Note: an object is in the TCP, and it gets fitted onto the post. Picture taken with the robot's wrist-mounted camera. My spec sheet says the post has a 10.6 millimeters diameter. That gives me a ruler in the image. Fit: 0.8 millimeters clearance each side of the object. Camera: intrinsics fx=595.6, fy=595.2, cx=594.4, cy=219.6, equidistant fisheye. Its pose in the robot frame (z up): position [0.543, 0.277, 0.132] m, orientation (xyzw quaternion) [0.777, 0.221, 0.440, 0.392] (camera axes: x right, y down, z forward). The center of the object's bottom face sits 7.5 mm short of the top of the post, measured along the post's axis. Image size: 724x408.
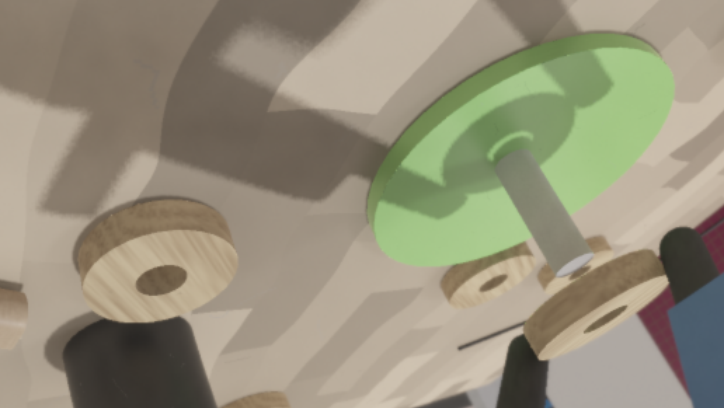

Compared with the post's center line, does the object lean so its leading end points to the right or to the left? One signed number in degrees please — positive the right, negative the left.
-1
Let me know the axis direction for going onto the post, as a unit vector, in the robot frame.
[0.00, 0.00, -1.00]
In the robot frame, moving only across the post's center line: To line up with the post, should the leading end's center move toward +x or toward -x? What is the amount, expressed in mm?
0 mm
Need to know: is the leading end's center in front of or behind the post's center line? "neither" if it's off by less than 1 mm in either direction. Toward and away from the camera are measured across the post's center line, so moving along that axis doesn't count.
neither
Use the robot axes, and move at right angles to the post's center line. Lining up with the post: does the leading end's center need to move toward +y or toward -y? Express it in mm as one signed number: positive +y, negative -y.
1
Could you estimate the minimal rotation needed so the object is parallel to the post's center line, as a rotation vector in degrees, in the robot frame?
[1, 0, 0]
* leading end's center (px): [589, 292]
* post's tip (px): [575, 265]
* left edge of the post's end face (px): [556, 277]
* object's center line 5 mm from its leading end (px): [600, 310]
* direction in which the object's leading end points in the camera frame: [-0.52, -0.80, 0.31]
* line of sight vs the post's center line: 75 deg
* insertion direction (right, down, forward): [-0.51, -0.80, 0.31]
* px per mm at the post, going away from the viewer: 1.1
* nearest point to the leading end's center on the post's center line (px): [591, 291]
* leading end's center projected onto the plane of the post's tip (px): [573, 266]
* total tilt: 1 deg
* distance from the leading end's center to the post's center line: 1 mm
